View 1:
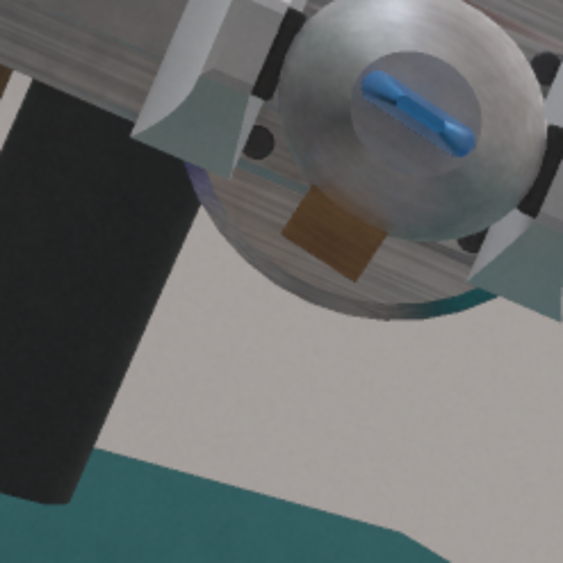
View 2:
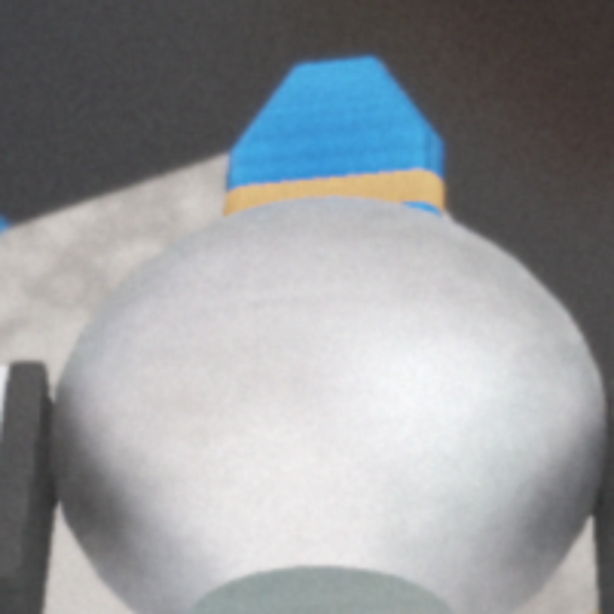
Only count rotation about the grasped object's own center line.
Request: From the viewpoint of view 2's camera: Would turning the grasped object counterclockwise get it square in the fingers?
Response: No
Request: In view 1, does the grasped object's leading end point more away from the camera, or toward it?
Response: Toward
